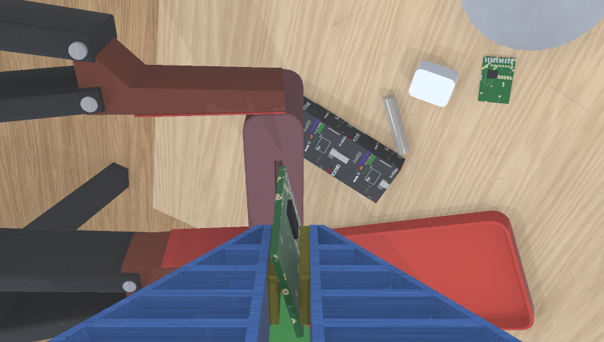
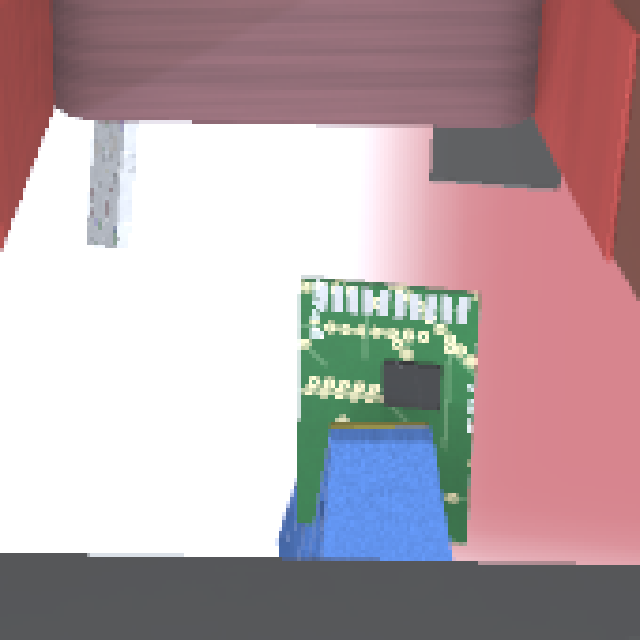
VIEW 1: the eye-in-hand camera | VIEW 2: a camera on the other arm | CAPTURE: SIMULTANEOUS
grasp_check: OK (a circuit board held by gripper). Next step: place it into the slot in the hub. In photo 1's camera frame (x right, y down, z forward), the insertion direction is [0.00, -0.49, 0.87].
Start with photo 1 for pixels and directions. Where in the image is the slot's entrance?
[279, 193]
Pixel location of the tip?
[292, 202]
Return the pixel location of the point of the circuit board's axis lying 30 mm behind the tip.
[288, 278]
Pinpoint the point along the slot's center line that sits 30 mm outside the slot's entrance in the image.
[275, 251]
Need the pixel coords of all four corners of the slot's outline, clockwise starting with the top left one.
[274, 160], [282, 160], [284, 223], [276, 223]
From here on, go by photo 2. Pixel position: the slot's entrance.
[292, 99]
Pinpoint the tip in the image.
[389, 285]
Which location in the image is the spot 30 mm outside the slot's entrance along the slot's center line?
[286, 328]
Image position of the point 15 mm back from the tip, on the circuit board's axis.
[385, 391]
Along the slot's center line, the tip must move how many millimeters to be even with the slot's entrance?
25.9 mm
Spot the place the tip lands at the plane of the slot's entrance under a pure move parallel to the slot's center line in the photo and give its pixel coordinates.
[399, 90]
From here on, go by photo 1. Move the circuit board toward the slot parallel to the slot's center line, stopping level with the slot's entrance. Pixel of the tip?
[293, 157]
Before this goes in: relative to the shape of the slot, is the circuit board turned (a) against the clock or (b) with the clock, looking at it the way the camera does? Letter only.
a
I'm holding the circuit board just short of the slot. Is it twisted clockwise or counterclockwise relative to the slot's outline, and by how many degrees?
Counterclockwise, 13 degrees.
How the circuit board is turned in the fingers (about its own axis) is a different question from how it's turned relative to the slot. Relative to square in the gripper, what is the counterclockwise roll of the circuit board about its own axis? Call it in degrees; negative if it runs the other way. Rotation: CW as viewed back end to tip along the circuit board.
13
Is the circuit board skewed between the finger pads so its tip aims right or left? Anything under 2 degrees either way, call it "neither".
neither
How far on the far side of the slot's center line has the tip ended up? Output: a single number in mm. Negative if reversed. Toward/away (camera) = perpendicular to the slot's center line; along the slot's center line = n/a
-13.5
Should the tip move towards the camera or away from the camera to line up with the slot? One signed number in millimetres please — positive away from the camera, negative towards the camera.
13.5
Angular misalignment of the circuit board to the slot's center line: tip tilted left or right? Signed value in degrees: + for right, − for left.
1
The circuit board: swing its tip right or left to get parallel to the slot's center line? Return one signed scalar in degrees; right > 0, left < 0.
-1
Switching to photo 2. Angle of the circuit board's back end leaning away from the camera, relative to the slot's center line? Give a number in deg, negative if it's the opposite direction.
0
